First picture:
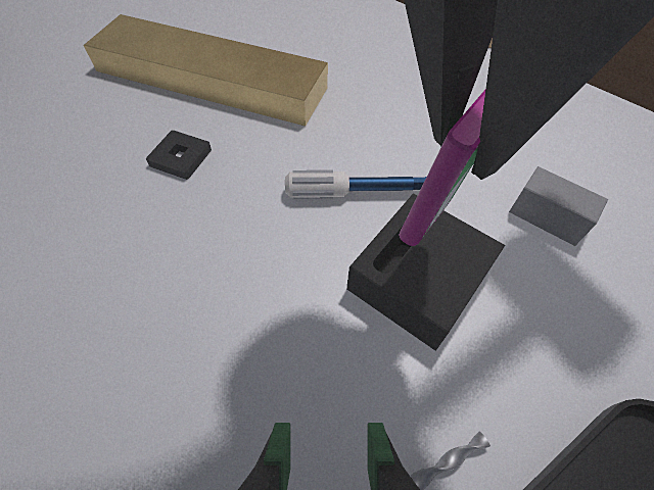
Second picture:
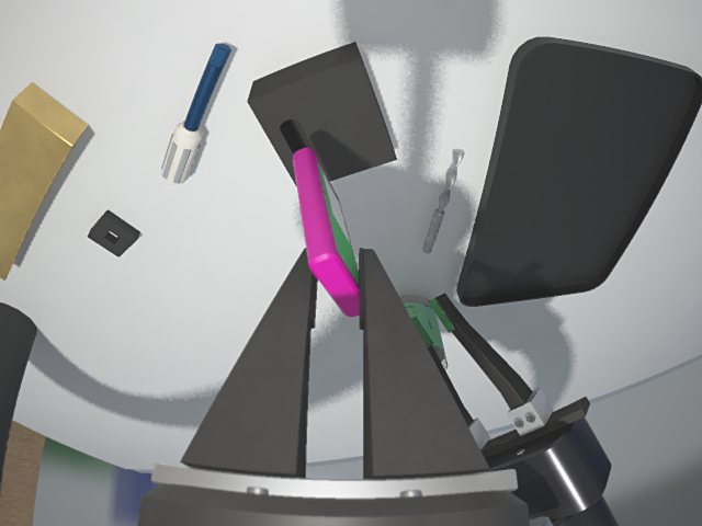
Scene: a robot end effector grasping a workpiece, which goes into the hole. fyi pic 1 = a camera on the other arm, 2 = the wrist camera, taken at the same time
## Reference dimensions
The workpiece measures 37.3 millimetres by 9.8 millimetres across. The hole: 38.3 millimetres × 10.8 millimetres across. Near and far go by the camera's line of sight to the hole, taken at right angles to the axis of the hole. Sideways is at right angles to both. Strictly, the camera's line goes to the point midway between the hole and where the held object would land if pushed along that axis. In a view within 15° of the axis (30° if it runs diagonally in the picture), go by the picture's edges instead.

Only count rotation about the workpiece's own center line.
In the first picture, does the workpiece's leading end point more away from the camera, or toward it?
away
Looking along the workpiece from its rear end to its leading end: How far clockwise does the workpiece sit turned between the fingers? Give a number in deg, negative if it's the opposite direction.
-23
